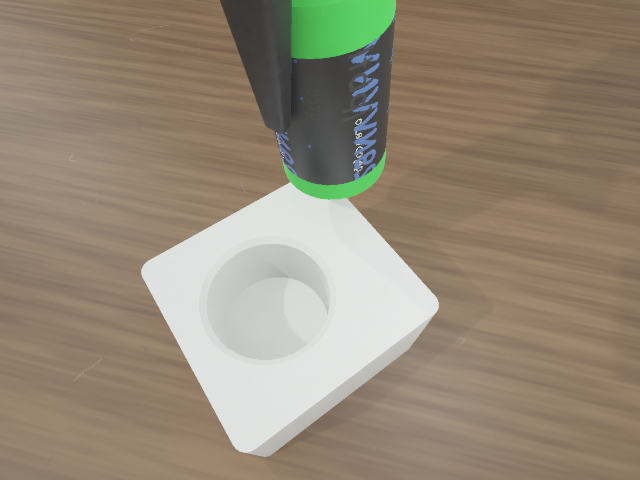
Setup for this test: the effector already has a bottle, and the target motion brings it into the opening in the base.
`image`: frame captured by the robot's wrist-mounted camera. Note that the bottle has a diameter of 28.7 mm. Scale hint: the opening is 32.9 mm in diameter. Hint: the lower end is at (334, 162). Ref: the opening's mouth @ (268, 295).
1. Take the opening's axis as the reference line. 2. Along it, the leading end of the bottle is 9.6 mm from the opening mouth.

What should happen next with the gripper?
Tilt the bottle's tail end 5 degrees right, pivoting on its lower end. Shift the bottle 20.7 mm left and 35.3 mm towards the camera. Then slide it straight in.
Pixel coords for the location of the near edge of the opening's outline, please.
(269, 358)
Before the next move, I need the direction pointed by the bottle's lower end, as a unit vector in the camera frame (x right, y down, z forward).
[0.09, 0.49, 0.86]
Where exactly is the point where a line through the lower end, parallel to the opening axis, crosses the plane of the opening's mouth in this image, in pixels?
(333, 183)
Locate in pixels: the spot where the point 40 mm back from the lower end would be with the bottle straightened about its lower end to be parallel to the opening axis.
(340, 32)
